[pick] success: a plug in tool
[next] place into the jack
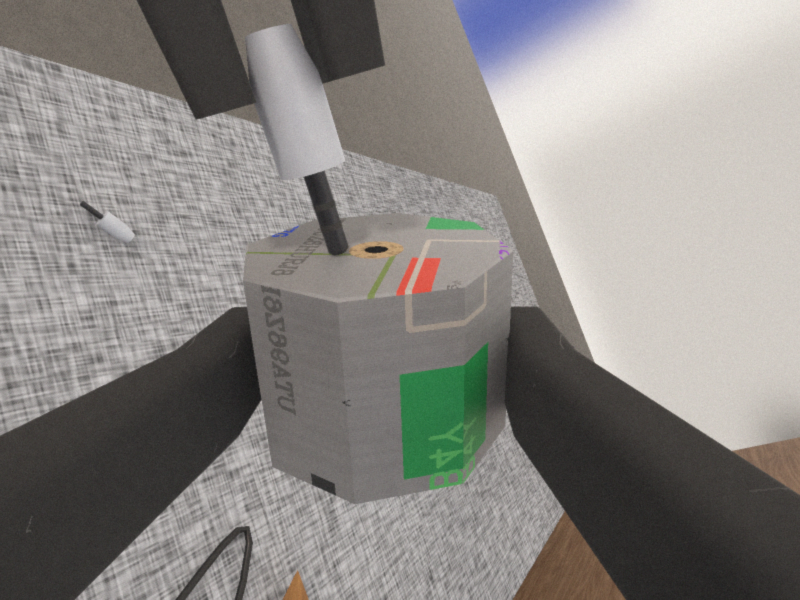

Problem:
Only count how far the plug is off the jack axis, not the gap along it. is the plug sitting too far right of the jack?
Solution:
no
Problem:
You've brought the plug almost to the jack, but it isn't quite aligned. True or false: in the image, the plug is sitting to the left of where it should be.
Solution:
True
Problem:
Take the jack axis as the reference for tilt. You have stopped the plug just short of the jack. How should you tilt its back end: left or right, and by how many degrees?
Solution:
Right, 13°
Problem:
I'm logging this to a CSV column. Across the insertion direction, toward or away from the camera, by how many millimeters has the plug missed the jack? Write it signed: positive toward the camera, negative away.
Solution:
1.5
